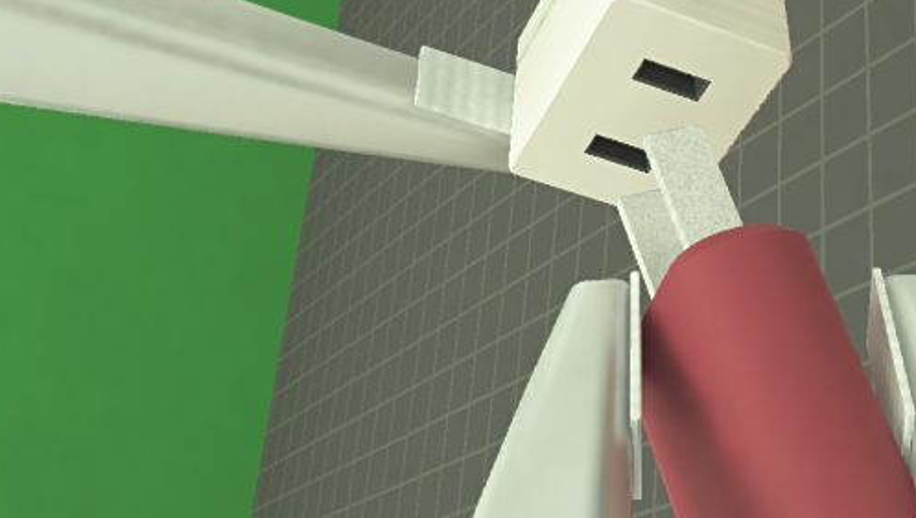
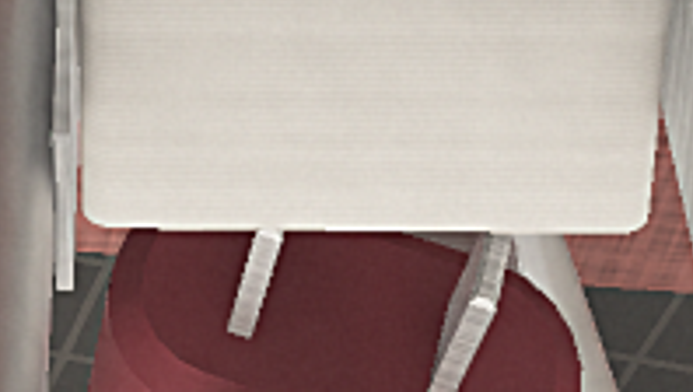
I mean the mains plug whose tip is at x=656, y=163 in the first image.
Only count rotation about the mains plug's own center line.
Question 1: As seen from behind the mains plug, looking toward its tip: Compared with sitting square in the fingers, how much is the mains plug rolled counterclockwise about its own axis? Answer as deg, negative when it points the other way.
-14.2
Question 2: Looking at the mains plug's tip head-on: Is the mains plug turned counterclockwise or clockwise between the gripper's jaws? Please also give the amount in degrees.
counterclockwise, 14.2 deg
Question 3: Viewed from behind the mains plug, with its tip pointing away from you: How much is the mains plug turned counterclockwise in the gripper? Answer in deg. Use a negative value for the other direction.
-14.2
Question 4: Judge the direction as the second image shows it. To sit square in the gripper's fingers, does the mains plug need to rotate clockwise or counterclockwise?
clockwise
